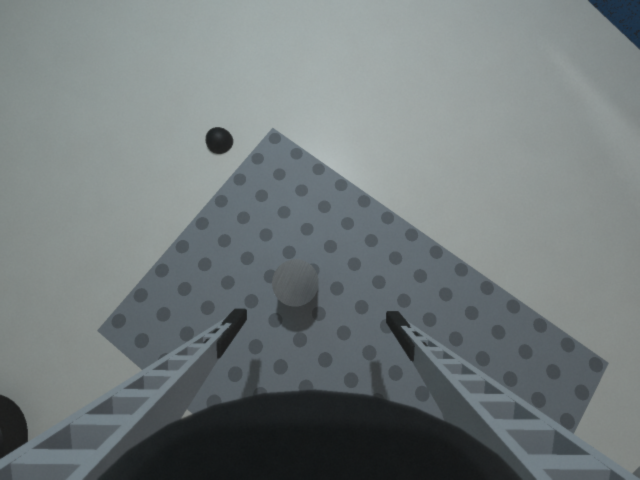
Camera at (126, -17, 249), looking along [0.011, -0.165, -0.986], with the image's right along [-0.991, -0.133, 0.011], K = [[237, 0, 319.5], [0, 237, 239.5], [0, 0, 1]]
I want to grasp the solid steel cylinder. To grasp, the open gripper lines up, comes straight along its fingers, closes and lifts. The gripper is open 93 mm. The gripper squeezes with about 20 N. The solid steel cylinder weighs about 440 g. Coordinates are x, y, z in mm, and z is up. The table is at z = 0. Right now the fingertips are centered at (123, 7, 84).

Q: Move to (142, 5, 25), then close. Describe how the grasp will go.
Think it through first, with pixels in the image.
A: Open fingertips: (246, 300) and (347, 302)
Their height above the table: 25 mm
Way in: clear.
The fingers overlap it by 20 mm from their tips.
They meet a corner or a slope.
That's too steep for friction to hold.
Answer: It slips out as the fingers close.
